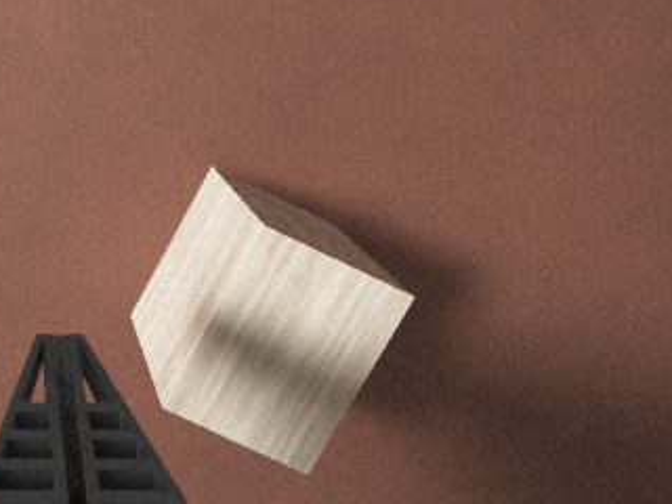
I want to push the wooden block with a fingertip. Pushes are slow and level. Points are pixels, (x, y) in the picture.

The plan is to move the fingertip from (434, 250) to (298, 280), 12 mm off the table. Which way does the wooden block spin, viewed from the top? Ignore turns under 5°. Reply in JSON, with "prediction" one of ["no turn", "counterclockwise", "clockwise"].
{"prediction": "counterclockwise"}
